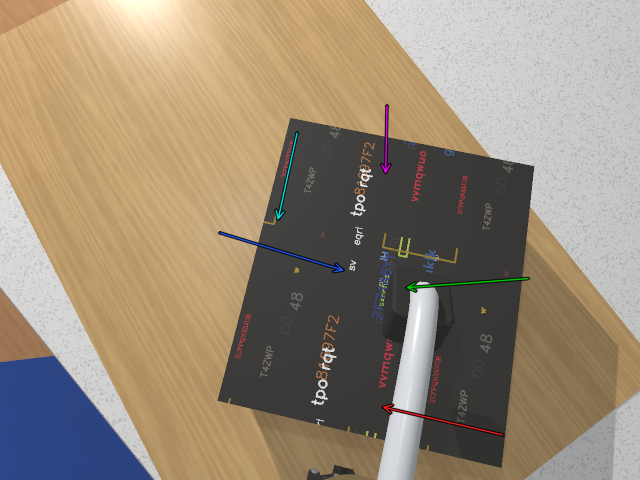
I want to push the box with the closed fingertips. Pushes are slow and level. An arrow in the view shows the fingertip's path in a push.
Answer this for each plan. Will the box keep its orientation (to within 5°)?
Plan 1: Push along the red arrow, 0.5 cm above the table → No.
